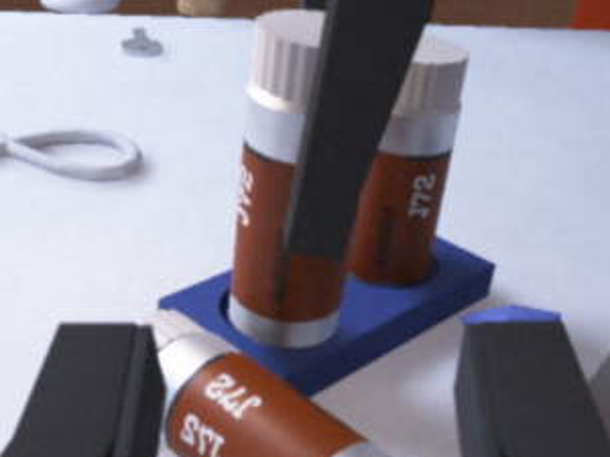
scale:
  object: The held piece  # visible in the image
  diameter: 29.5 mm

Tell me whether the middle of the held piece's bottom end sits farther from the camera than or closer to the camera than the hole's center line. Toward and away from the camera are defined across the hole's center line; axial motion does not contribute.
Closer
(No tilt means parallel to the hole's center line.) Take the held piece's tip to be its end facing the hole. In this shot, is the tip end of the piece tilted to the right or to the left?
It's tilted to the left.
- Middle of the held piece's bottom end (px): [283, 321]
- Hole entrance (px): [281, 307]
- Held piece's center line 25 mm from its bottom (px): [293, 239]
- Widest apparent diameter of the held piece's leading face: 94 px
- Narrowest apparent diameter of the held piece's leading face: 51 px
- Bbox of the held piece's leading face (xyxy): [236, 296, 329, 349]
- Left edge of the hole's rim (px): [219, 302]
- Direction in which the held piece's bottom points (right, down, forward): [-0.11, 0.77, 0.62]
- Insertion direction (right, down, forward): [-0.08, 0.78, 0.63]
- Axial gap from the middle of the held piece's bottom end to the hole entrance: 6.3 mm
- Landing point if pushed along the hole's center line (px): [281, 340]
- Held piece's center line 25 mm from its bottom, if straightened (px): [290, 238]
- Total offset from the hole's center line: 17.0 mm
